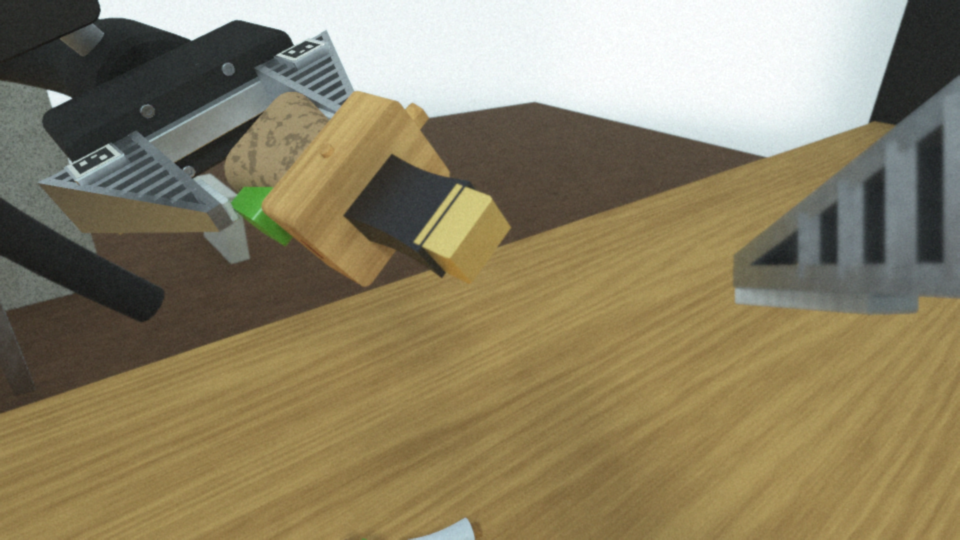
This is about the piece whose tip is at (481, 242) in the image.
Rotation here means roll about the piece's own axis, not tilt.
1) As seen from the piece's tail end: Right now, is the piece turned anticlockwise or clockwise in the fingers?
clockwise

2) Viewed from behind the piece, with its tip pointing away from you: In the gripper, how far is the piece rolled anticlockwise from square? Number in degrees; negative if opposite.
-17
